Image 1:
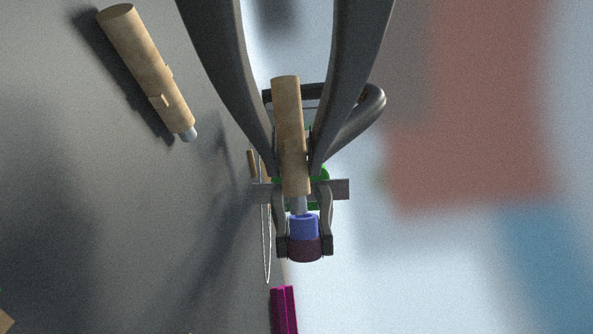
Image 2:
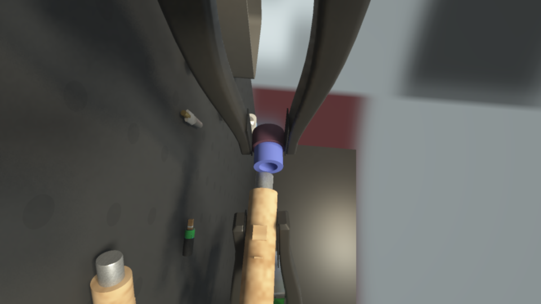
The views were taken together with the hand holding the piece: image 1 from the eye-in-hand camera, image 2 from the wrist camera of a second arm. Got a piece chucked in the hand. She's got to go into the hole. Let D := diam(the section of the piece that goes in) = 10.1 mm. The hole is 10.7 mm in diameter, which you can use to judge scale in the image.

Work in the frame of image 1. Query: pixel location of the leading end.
(298, 212)
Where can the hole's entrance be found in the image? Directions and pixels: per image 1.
(303, 215)
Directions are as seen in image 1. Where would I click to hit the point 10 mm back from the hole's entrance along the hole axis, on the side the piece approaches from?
(302, 198)
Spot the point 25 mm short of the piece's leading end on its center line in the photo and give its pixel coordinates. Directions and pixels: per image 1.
(294, 168)
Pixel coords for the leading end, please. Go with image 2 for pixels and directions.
(264, 175)
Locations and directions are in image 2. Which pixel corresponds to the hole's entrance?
(268, 167)
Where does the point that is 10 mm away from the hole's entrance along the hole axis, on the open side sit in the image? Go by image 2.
(268, 183)
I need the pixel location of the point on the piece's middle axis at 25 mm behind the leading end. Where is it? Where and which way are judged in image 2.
(261, 218)
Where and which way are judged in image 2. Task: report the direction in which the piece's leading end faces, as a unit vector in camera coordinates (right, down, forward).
[0.05, -0.87, 0.48]
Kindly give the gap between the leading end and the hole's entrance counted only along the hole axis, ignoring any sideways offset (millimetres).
3
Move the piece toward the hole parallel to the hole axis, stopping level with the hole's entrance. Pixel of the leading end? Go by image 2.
(264, 170)
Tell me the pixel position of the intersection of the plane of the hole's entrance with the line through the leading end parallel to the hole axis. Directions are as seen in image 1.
(299, 217)
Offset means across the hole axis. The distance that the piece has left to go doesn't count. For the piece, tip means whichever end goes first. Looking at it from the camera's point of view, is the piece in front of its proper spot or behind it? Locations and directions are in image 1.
front
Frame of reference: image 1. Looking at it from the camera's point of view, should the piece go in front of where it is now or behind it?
behind
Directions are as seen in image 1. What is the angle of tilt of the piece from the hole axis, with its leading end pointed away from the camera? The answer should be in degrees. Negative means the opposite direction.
2
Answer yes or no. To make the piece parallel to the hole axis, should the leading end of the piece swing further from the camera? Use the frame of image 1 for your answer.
no
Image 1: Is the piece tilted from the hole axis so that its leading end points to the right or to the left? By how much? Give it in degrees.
3 degrees right
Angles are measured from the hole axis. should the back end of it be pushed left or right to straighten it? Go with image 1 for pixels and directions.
right
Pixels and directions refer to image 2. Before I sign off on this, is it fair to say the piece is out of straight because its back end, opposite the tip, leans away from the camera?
Yes
